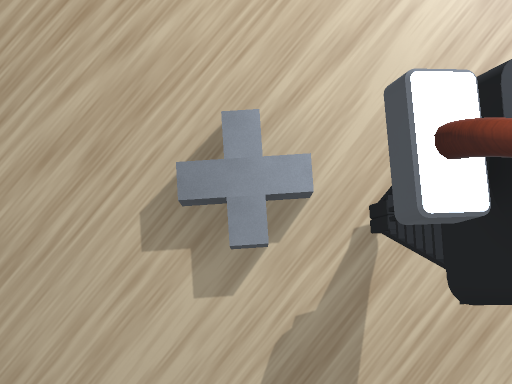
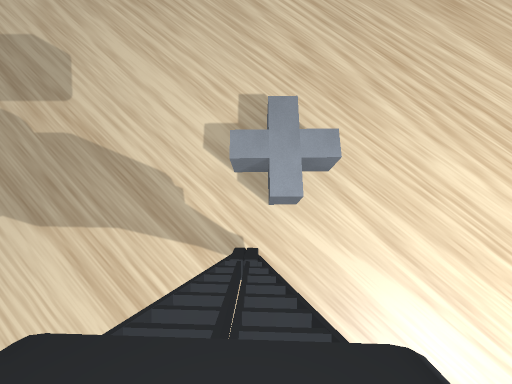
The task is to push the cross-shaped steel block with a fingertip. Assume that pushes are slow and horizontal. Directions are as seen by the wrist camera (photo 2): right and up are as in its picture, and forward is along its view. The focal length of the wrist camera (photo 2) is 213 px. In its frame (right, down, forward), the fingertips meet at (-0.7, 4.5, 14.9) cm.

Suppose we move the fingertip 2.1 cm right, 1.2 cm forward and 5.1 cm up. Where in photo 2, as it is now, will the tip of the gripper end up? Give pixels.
(275, 184)

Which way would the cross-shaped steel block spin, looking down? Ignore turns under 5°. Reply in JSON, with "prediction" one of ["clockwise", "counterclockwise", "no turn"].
{"prediction": "no turn"}

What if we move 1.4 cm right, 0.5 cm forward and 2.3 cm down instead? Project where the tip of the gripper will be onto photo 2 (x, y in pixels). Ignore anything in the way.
(265, 286)

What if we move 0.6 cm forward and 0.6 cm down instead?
(246, 261)
